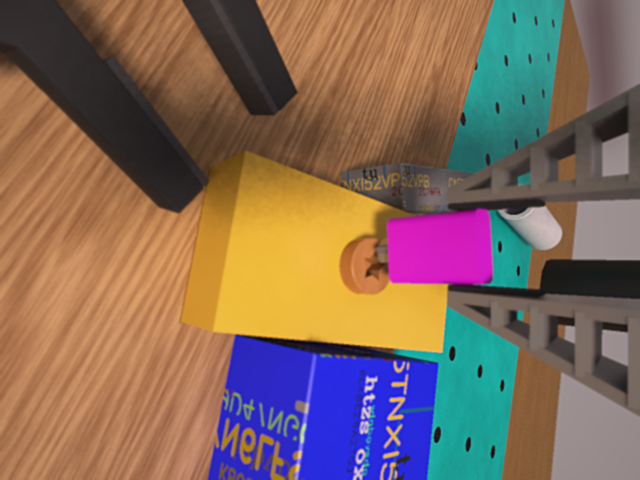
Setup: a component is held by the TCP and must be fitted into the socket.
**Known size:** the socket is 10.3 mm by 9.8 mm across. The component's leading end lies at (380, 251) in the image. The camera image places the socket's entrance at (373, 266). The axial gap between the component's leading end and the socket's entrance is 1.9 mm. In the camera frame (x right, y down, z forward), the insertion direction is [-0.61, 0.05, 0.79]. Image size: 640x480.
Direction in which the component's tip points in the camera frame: [-0.72, 0.06, 0.69]
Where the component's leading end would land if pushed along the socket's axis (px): (376, 251)
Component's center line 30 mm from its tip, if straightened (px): (462, 248)
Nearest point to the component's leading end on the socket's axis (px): (377, 266)
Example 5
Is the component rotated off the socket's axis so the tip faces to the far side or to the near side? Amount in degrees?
Near side, 8.1°
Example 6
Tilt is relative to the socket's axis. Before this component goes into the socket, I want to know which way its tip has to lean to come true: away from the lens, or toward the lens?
Away from the lens
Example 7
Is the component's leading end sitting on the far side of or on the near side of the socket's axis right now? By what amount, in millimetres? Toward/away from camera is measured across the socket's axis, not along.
Far side, 1.5 mm
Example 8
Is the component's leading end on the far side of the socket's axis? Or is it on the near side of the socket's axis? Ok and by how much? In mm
Far side, 1.5 mm
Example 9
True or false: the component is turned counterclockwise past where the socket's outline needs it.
True
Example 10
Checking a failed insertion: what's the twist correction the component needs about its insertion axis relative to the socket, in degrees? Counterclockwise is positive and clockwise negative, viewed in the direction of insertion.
-11.7°
